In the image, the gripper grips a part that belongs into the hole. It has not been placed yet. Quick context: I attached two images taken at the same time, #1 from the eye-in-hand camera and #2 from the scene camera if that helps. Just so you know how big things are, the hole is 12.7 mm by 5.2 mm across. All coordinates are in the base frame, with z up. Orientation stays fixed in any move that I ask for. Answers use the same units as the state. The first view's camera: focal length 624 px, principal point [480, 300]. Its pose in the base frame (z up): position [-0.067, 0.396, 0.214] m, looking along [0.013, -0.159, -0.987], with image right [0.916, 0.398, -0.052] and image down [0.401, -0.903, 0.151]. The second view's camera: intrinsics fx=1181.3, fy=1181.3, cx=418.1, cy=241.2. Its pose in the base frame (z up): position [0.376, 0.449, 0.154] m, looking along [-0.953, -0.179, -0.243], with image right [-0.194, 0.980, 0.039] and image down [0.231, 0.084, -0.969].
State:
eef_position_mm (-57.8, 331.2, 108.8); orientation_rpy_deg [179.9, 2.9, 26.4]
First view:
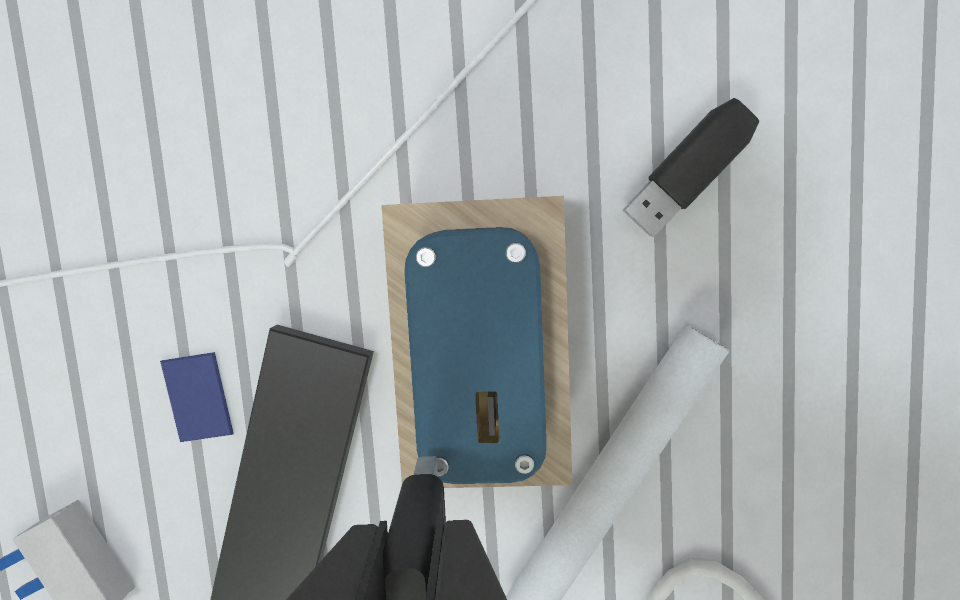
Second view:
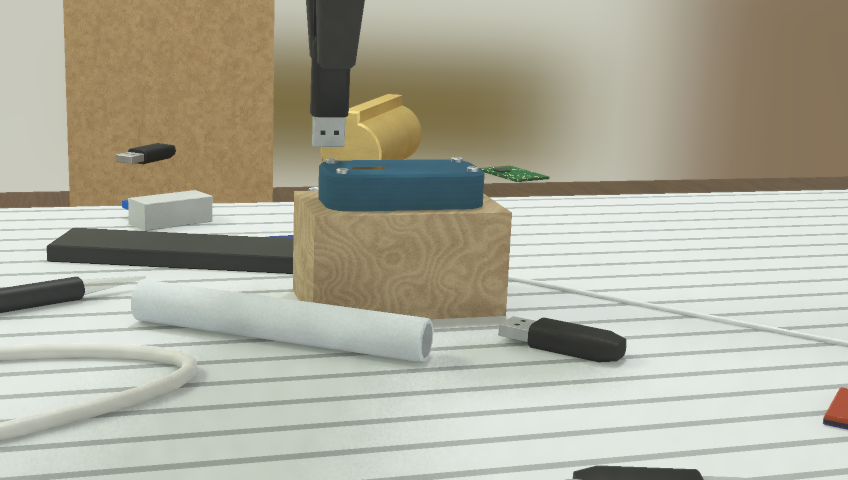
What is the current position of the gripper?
(-57.8, 331.2, 108.8)
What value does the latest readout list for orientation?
[179.9, 2.9, 26.4]
